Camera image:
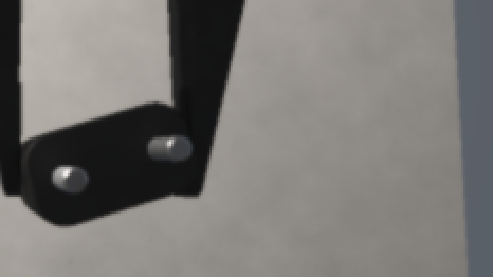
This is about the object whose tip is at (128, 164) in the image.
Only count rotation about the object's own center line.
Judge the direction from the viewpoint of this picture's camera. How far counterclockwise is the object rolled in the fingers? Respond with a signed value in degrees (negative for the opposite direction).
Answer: 17
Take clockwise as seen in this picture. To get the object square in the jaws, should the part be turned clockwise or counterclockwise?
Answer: Clockwise
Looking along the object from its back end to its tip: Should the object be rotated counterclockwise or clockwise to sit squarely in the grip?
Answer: Counterclockwise
